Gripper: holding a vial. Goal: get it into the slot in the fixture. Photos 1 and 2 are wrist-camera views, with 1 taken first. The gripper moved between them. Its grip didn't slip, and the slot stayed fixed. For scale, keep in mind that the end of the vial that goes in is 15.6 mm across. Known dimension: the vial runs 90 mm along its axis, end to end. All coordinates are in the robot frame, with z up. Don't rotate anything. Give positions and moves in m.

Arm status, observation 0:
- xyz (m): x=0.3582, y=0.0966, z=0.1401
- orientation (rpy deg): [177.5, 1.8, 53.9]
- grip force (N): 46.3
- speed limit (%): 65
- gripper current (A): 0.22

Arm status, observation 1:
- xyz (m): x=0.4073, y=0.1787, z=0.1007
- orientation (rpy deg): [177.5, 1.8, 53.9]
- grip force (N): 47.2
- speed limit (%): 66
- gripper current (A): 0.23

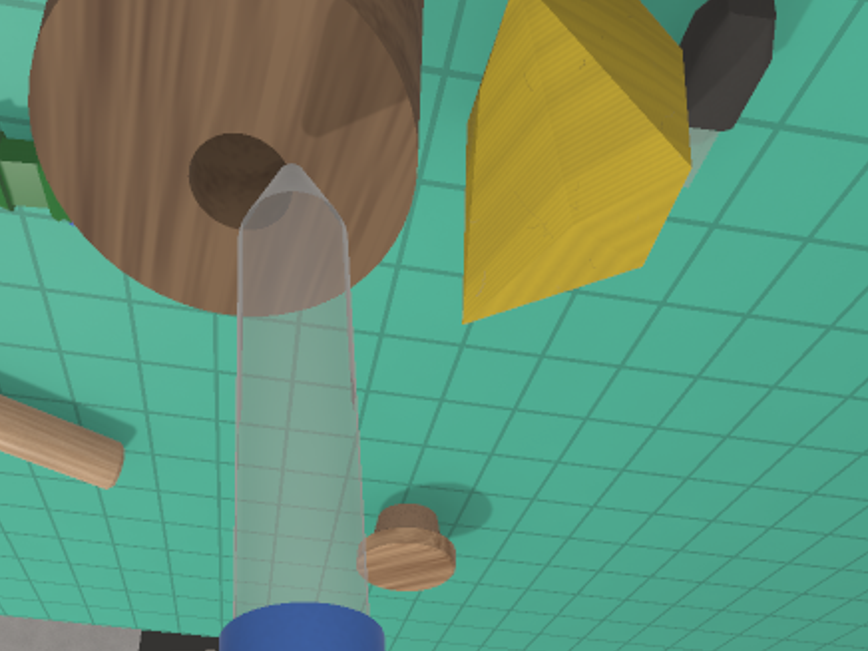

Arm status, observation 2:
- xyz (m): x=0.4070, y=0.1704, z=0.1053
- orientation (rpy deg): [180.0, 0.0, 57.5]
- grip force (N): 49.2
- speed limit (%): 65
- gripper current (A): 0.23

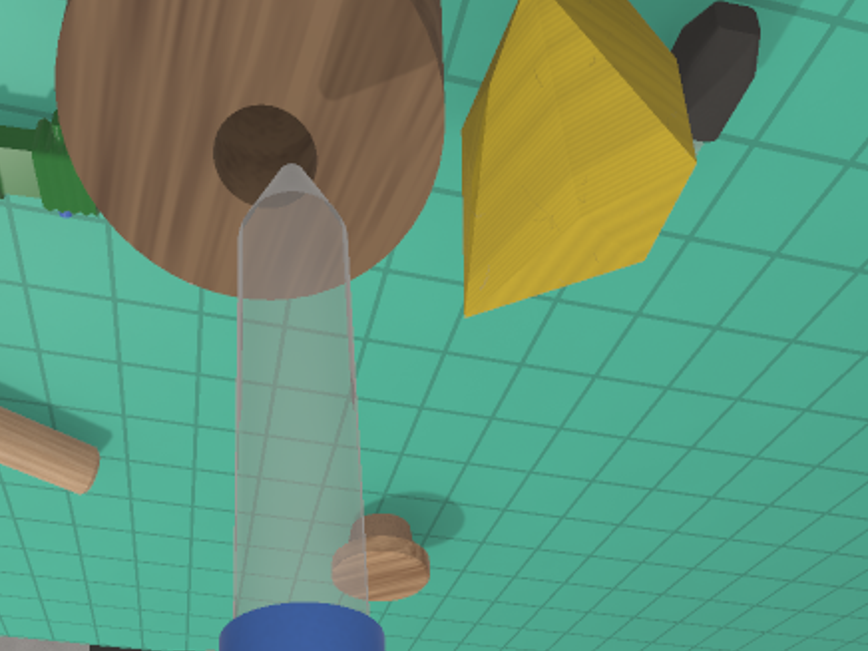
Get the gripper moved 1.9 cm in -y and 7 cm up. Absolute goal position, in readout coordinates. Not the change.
x=0.4070, y=0.1514, z=0.1753

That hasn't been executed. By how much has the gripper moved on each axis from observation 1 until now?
x=-0.0003, y=-0.0083, z=0.0046

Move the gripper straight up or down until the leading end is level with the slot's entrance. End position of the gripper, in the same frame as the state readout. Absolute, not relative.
x=0.4070, y=0.1704, z=0.0956
